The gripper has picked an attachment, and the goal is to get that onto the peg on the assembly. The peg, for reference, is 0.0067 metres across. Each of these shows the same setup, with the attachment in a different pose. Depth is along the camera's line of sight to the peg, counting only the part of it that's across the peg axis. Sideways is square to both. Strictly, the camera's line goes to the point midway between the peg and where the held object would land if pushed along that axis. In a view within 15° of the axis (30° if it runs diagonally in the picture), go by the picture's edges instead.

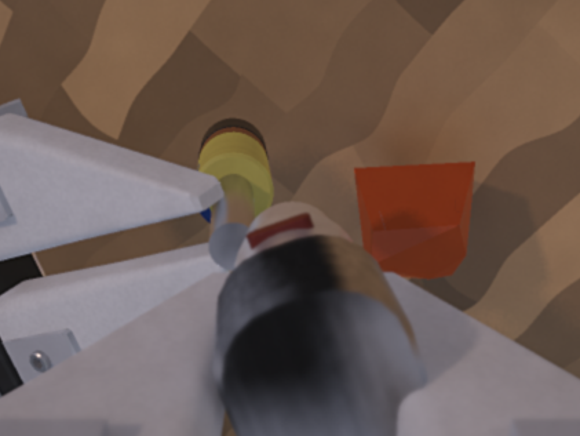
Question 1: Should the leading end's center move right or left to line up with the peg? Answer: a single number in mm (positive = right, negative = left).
-8
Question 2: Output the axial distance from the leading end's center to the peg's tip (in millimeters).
1

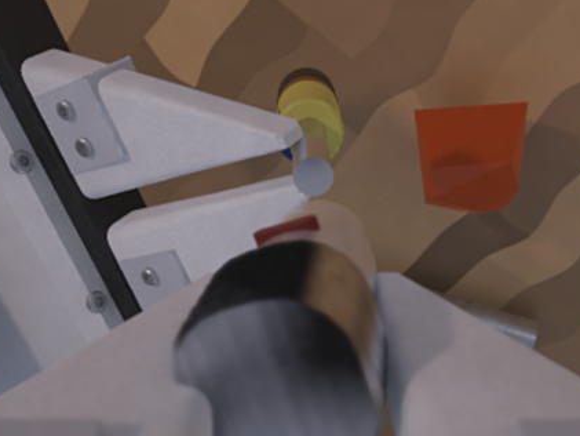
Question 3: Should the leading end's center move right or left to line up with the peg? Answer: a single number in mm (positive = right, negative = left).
0
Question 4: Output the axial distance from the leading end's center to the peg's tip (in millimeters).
27

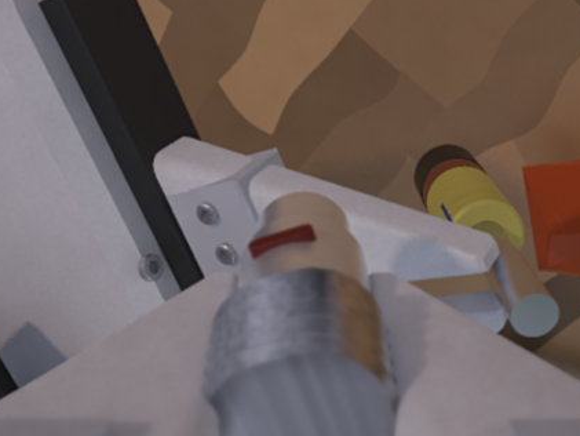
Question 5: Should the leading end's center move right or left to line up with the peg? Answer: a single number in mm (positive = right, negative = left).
25
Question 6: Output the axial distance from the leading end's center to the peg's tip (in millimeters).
1

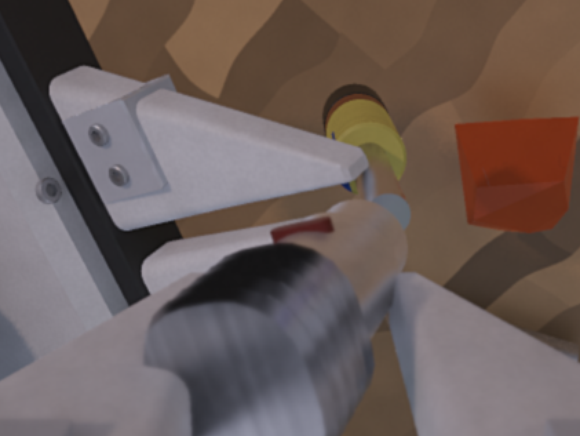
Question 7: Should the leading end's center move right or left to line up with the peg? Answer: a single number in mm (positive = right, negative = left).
5
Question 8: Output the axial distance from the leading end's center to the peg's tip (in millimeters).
11

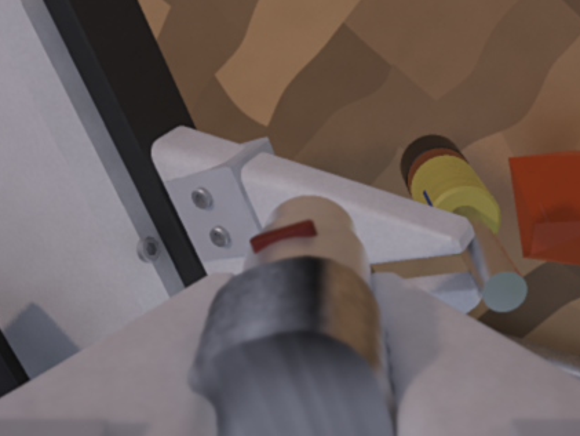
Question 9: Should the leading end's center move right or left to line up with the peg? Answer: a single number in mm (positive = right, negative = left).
23
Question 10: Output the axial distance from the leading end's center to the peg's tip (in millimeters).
9
